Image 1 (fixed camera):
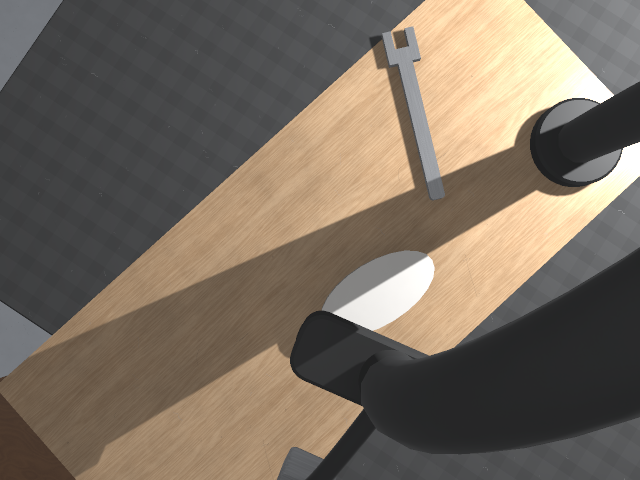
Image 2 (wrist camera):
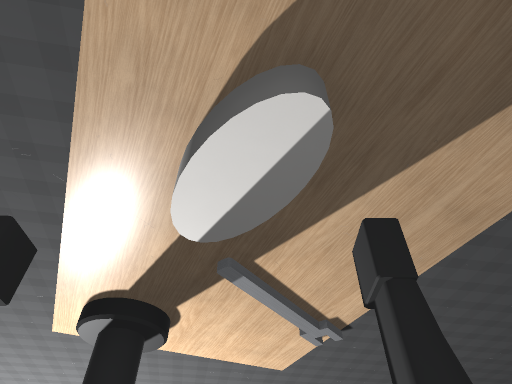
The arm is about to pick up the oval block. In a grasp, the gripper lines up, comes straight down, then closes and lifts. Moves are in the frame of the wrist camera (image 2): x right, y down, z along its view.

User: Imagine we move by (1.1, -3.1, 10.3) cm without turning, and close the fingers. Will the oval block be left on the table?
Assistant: No

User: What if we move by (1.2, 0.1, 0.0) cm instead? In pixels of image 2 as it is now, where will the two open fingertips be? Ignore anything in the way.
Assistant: (66, 235) and (396, 237)

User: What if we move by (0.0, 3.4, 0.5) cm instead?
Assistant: (37, 340) and (351, 342)

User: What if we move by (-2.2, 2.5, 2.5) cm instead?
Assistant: (10, 293) and (277, 295)

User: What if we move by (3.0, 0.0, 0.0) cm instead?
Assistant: (127, 233) and (457, 235)
